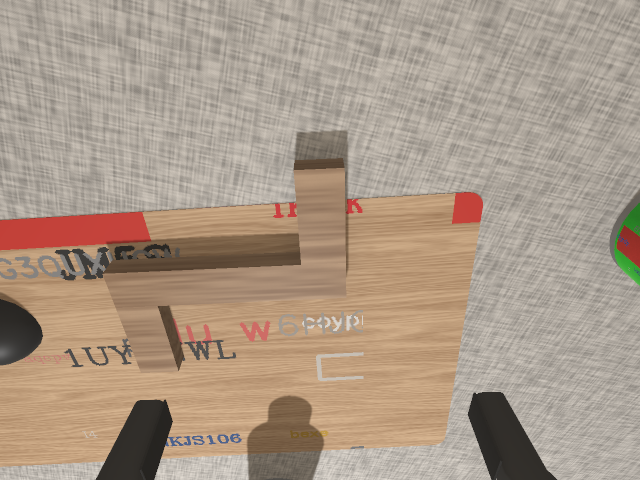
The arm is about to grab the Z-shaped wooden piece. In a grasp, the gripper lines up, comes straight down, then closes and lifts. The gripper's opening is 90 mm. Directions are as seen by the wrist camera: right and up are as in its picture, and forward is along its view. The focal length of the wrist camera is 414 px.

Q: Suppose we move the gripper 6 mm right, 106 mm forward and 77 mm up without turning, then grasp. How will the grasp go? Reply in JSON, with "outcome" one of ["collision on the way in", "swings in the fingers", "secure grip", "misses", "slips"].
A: {"outcome": "secure grip"}
